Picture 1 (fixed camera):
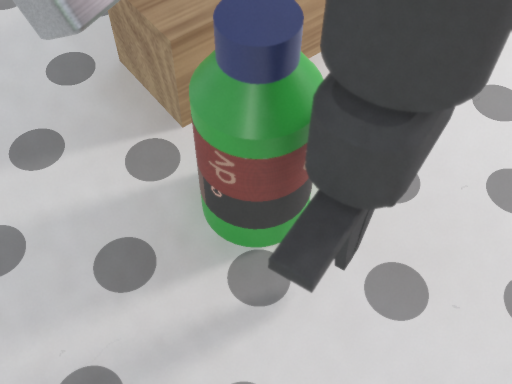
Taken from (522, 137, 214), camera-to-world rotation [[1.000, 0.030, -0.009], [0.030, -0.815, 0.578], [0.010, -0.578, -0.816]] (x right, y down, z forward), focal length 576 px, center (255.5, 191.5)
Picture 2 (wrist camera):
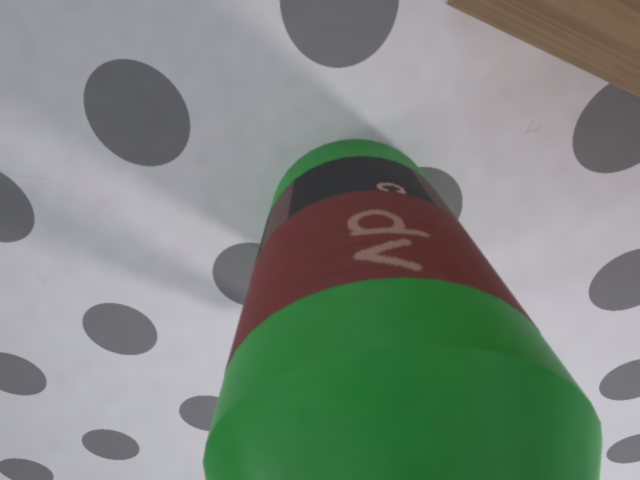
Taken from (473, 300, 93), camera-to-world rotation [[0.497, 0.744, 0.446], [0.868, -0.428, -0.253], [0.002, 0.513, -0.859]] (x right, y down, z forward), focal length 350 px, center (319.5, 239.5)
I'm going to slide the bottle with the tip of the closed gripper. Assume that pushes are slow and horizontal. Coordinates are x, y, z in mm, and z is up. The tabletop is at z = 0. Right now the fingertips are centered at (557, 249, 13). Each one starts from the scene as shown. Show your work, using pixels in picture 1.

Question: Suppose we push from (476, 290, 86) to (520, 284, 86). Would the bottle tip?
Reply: Center of mass: (256, 138)
Path: (128, 37) to (257, 54)
The push is 86 mm up, and the edge of the base is 24 mm past the center of mass.
Tipping takes table friction over about 0.3, and most tables have more.
Answer: Yes

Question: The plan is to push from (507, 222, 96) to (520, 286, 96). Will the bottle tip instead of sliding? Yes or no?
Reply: Center of mass: (256, 138)
Path: (199, 188) to (259, 25)
The push is 96 mm up, and the edge of the base is 24 mm past the center of mass.
Tipping takes table friction over about 0.2, and most tables have more.
Answer: Yes
